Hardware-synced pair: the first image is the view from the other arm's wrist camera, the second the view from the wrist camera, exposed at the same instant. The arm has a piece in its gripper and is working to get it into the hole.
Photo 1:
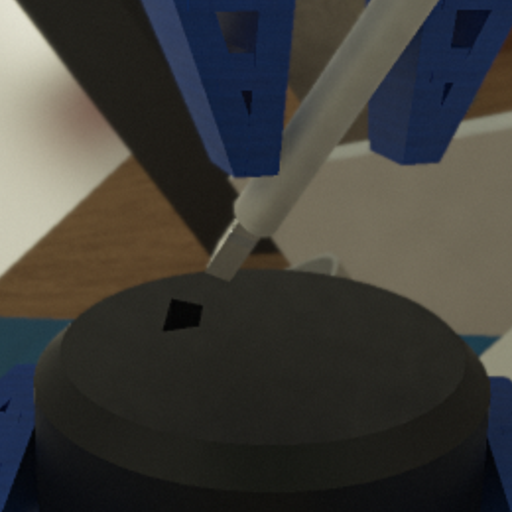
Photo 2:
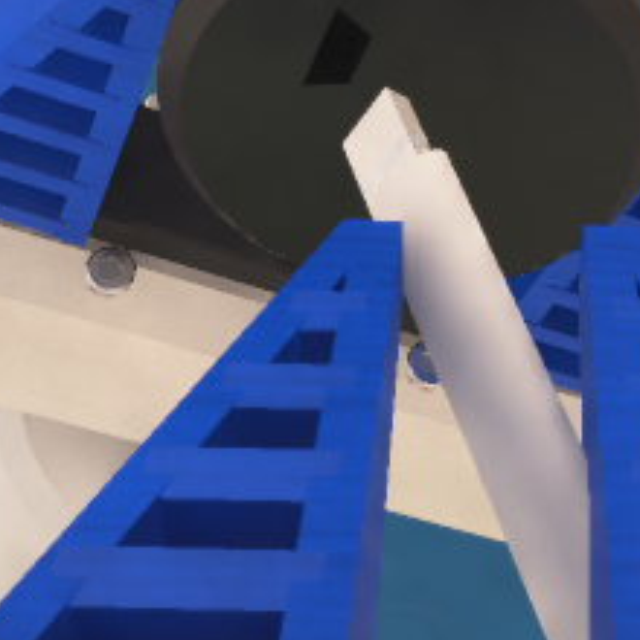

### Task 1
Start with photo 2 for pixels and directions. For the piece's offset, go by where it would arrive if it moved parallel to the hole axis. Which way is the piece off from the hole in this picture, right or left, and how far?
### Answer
Right, 3.5 mm

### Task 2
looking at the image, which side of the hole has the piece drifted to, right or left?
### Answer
right

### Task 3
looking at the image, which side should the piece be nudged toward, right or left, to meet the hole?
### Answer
left

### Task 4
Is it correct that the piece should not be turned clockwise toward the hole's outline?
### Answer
Yes

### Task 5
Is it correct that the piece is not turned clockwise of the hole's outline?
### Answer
No

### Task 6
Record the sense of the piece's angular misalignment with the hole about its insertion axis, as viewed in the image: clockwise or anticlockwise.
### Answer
clockwise

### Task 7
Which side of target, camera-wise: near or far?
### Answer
Far.

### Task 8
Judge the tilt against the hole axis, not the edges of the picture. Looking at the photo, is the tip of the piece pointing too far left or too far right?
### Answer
It's pointing too far left.

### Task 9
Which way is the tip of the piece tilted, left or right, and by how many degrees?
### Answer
Left, 28 degrees

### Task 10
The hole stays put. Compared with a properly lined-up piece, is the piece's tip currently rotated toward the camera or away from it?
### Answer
The tip is rotated 16° toward the camera.

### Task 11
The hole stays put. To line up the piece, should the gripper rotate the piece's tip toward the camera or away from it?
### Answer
Rotate the tip 16° away from the camera.
